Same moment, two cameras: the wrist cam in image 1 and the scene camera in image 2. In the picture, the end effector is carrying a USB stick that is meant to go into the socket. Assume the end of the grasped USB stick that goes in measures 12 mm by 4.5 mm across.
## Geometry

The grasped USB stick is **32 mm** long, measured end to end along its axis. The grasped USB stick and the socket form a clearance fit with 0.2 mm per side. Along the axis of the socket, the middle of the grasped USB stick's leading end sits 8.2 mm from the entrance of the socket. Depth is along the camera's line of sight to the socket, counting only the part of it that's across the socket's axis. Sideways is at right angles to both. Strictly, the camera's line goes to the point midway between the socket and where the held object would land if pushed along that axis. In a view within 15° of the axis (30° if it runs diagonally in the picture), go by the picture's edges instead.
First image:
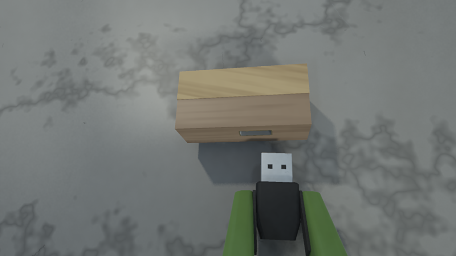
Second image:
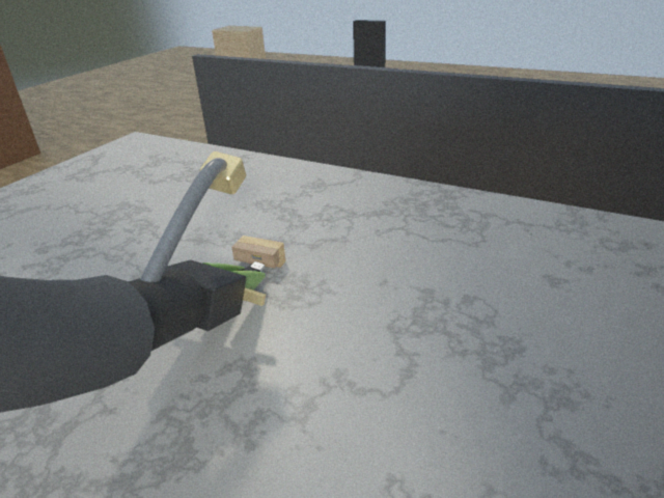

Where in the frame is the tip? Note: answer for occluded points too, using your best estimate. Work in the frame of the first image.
(276, 154)
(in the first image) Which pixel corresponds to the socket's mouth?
(255, 133)
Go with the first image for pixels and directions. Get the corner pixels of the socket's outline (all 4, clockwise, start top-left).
(239, 131), (271, 130), (271, 134), (241, 135)
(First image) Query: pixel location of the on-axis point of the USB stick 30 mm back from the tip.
(277, 233)
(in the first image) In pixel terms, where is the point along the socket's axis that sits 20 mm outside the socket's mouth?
(256, 182)
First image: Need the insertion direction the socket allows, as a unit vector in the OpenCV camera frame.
[0.02, -0.93, 0.37]
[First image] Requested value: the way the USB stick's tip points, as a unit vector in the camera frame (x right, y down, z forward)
[0.04, -0.93, 0.36]
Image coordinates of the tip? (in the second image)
(259, 264)
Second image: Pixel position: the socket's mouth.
(256, 257)
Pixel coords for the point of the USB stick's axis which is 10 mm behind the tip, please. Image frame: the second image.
(255, 269)
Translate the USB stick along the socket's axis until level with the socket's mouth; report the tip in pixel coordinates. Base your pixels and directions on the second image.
(263, 261)
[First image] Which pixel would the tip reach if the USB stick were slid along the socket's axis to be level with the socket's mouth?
(275, 135)
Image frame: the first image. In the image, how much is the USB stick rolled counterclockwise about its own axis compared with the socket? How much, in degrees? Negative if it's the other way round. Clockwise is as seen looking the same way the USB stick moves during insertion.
-6
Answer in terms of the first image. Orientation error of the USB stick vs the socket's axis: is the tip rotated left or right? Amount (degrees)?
Right, 1°
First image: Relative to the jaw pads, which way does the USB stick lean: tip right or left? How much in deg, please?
Right, 1°
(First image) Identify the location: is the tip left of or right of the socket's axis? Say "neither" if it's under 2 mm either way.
Right
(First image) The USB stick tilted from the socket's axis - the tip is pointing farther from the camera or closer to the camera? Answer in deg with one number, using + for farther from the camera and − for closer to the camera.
0
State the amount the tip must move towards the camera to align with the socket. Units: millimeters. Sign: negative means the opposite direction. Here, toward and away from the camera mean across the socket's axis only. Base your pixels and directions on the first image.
+3.0
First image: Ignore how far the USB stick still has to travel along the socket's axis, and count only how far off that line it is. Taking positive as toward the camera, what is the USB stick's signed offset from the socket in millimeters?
-3.0 mm
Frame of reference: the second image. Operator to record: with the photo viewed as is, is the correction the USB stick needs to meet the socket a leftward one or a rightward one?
Leftward
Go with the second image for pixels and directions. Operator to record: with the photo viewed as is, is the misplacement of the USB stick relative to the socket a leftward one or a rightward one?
Rightward
